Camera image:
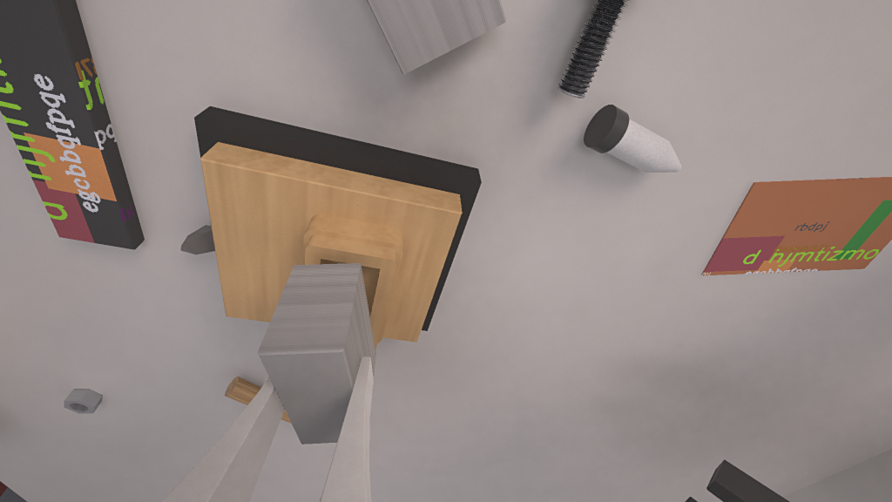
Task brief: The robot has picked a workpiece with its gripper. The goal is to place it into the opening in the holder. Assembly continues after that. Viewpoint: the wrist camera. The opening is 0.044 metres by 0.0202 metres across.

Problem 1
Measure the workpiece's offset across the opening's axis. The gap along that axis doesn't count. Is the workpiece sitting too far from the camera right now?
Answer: No

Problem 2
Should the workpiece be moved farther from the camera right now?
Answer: Yes

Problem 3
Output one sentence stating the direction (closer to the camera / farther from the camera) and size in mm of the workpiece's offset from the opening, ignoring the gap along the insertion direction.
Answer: The workpiece is 10.9 mm closer to the camera.

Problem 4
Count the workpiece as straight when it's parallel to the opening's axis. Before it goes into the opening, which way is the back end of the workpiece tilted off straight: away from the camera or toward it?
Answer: The back end is tilted 2° toward the camera.

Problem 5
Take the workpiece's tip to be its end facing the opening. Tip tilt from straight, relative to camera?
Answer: 2° away from the camera.

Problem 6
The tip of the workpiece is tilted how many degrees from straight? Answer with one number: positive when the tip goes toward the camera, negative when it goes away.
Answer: -2°

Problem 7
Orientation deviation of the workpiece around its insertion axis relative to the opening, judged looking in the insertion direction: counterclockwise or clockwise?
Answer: counterclockwise

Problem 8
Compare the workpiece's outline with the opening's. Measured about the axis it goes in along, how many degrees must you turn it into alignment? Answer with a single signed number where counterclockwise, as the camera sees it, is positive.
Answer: -14 degrees
